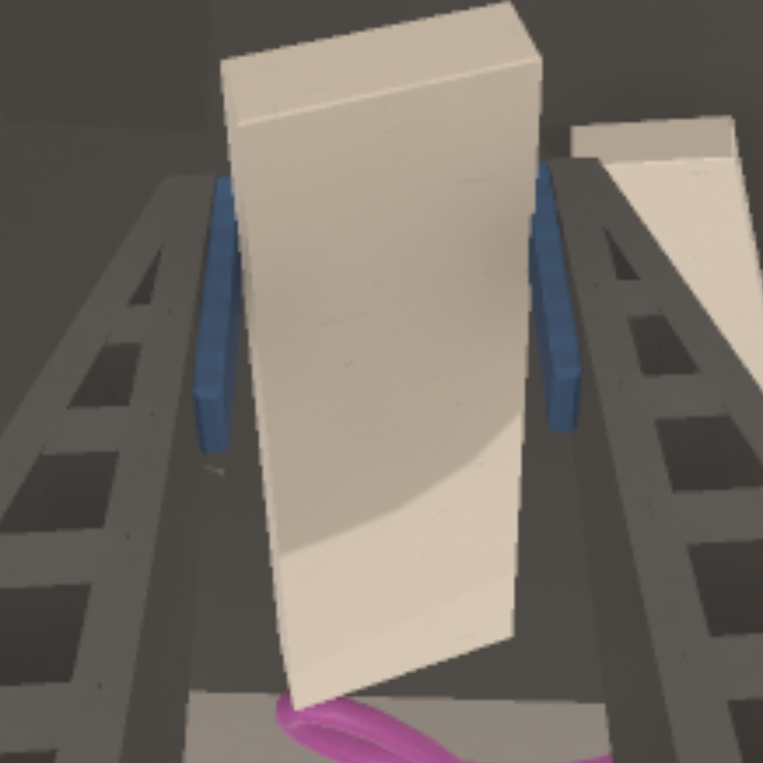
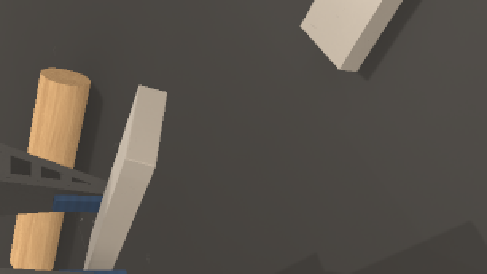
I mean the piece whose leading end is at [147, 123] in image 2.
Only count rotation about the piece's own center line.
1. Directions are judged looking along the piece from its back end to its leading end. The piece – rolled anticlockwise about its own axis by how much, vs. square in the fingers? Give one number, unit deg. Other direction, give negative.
14
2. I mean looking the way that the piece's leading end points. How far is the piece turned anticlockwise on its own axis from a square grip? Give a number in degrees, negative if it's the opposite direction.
14
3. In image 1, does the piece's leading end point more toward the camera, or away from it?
Away
